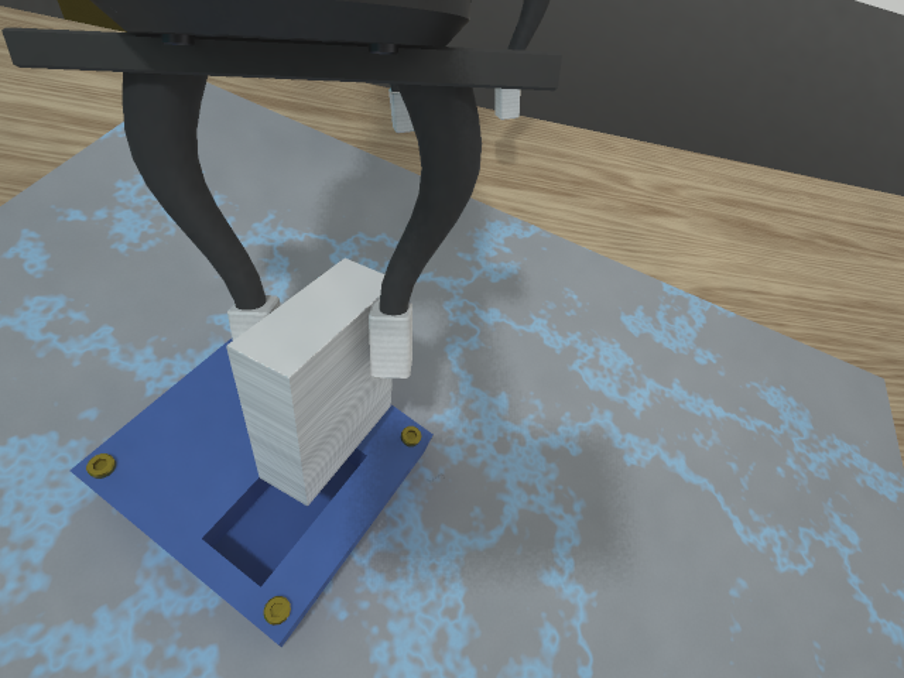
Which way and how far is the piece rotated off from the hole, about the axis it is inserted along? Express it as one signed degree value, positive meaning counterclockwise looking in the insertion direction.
+3°
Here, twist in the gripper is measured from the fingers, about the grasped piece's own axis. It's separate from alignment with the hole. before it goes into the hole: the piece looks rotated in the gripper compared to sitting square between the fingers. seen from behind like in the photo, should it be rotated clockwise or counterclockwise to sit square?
counterclockwise
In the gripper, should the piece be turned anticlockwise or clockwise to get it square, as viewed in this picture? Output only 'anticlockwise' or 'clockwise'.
anticlockwise
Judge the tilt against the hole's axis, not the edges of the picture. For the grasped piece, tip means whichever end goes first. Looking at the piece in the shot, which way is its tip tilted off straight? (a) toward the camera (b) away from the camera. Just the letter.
a
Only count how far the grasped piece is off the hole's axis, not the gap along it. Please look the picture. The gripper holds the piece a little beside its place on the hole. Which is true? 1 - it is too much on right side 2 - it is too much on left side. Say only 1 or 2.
1
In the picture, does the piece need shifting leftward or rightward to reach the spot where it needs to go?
It needs shifting leftward.
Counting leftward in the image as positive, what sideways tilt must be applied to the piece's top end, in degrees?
-4°
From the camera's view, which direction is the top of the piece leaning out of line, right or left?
Left
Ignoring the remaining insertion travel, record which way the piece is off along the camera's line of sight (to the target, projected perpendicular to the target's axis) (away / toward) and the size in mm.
Away, 13.1 mm
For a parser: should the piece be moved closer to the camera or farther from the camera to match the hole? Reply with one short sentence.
It should be moved closer to the camera.
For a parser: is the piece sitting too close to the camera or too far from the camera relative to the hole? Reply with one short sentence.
It is too far from the camera.
